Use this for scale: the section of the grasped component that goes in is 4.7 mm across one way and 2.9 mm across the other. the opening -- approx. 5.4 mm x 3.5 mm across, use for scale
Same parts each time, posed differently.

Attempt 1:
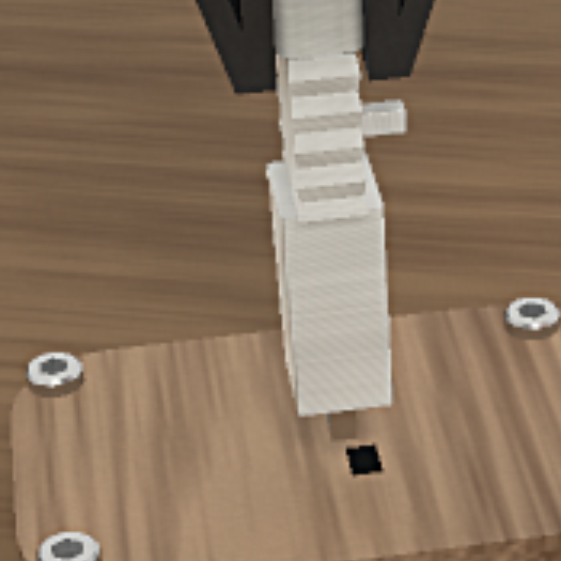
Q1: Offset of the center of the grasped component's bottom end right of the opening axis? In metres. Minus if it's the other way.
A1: -0.0022
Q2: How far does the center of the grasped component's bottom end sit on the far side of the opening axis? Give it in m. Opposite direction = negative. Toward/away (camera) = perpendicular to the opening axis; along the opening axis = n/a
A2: -0.0006

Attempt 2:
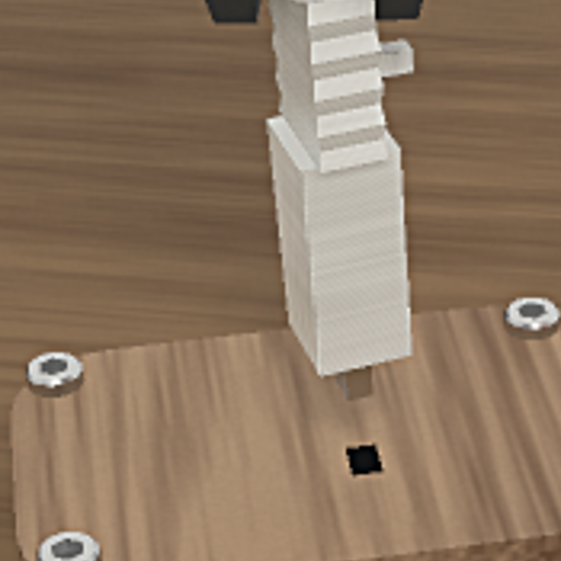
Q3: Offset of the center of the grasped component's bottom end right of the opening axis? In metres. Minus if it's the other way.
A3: -0.0006
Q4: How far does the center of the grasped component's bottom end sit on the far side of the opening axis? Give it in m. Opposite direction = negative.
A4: -0.0011

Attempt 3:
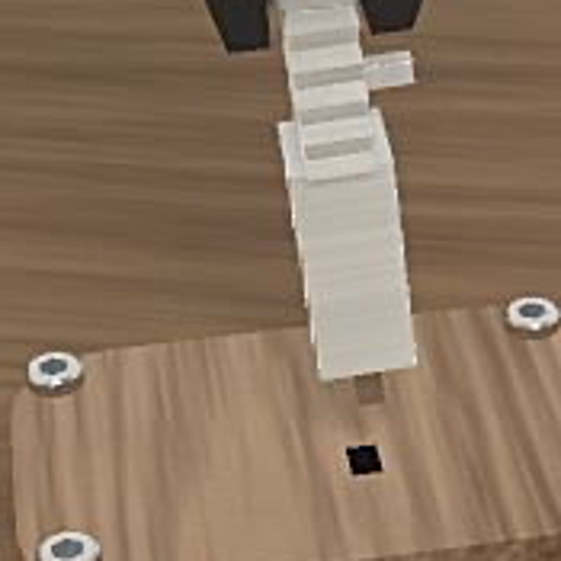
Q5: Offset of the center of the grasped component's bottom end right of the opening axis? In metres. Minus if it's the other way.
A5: 0.0010
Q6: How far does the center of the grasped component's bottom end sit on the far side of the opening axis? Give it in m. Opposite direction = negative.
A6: -0.0018

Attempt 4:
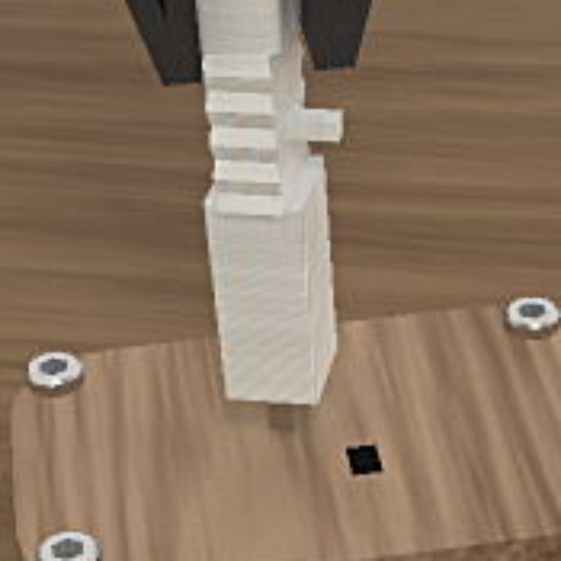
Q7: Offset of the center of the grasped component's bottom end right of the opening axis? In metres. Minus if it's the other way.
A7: -0.0083
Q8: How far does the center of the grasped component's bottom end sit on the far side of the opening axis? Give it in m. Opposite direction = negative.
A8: 0.0047

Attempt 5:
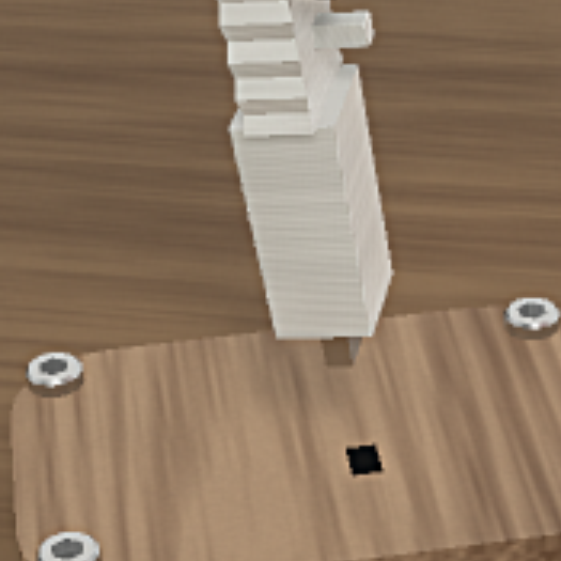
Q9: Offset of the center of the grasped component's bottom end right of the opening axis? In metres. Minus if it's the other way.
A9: -0.0014
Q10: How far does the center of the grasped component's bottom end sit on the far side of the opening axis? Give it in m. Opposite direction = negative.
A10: -0.0038

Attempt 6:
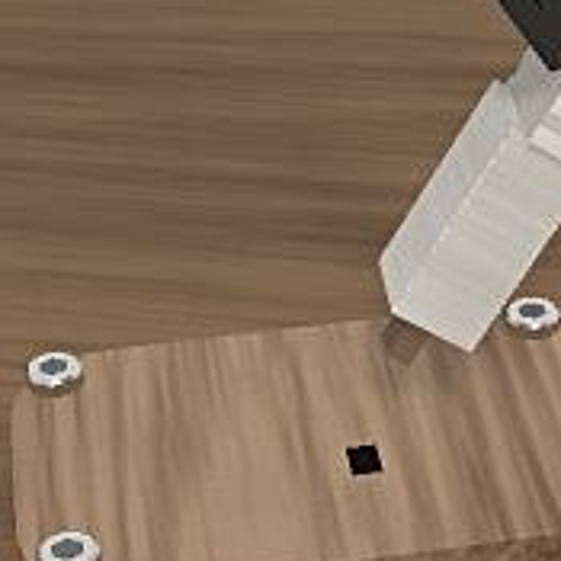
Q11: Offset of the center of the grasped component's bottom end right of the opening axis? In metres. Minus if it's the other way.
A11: 0.0040
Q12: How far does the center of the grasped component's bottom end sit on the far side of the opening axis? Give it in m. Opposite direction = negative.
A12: 0.0033

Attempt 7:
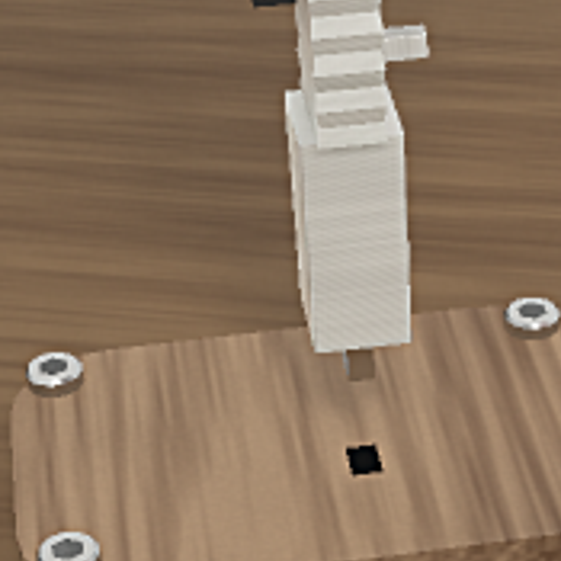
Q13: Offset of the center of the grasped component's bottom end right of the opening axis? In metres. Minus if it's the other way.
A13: 0.0000
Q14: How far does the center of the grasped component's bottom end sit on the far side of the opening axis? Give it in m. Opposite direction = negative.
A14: 0.0000

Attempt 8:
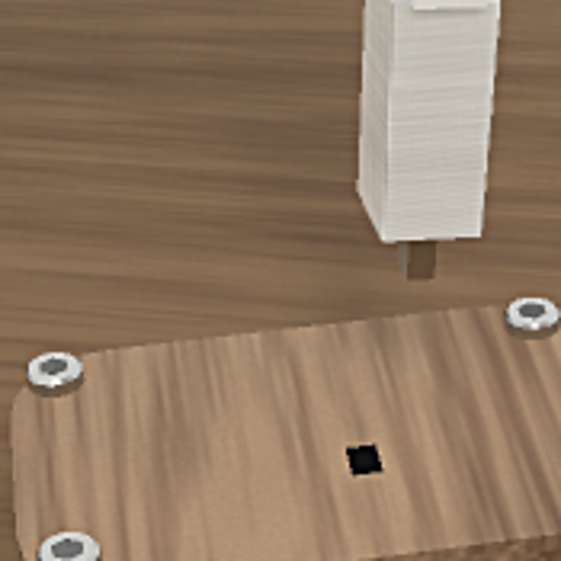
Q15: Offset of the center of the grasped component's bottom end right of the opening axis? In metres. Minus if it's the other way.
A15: 0.0064
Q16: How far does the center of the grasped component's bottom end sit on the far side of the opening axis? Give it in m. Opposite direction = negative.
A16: -0.0018
